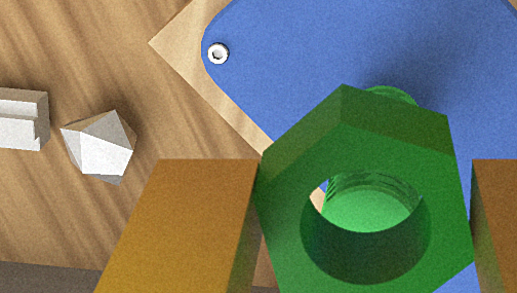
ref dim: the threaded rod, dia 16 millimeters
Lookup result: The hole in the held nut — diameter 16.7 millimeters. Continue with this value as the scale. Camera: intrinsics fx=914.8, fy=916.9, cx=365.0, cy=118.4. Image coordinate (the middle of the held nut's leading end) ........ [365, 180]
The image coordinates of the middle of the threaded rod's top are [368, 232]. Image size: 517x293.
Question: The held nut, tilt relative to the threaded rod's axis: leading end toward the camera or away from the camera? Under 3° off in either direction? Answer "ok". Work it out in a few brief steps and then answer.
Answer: If it were straight, the held nut would be seen about 27° from end-on
It's seen about 27° from end-on
Its back end leans 27 - 27 = 0°
=> ok

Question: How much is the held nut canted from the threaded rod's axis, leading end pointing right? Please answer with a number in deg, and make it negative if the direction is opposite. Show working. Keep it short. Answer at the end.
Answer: Leading end at [365, 180]
10 mm back along its center line: [365, 214]
If it were straight, that would be at [360, 214]
The difference has a component of 5.5 px right
At about 7.73 px/mm, that's 5.5 / 7.73 = 0.7 mm
Its back end leans asin(0.7 / 10) = 4° that way, so its leading end points left
=> -4

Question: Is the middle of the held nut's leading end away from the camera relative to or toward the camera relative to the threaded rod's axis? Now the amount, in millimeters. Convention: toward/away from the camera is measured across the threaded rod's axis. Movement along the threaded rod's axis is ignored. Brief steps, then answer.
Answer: Leading end at [365, 180], threaded rod at [368, 232]
Gap along the axis ≈ 8.1 mm
Pushed straight on, it lands at [369, 155]
Its miss has a component of 76.3 px toward the camera
Scale that way ≈ 5.91 px/mm
Offset = 76.3 / 5.91 = 12.9 mm
=> toward, 12.9 mm
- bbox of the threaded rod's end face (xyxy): [321, 190, 415, 272]
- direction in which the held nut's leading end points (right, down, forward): [0.00, -0.39, 0.92]
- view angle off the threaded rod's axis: 30°
